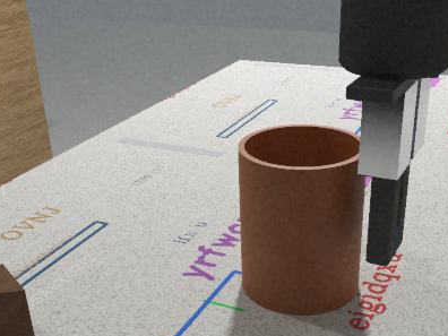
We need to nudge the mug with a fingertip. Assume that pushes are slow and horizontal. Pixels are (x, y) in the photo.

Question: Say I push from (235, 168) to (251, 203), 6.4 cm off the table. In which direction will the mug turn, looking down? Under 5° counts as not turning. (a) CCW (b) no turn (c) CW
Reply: a
